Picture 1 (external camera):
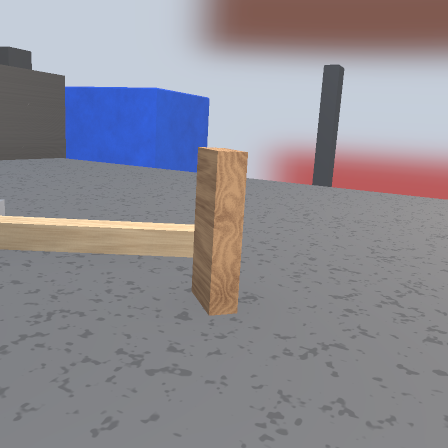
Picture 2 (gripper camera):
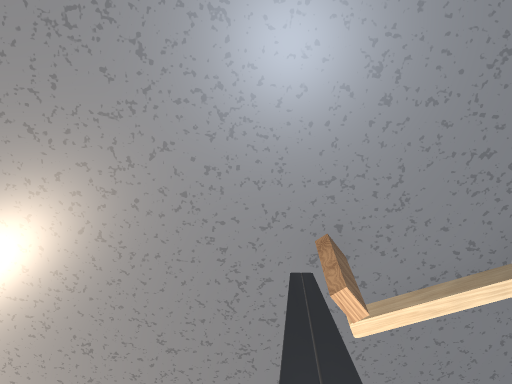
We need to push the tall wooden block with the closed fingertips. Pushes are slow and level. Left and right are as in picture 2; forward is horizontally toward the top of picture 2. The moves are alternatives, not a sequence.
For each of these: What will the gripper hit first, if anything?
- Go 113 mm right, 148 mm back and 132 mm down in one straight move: The tall wooden block
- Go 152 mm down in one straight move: The table
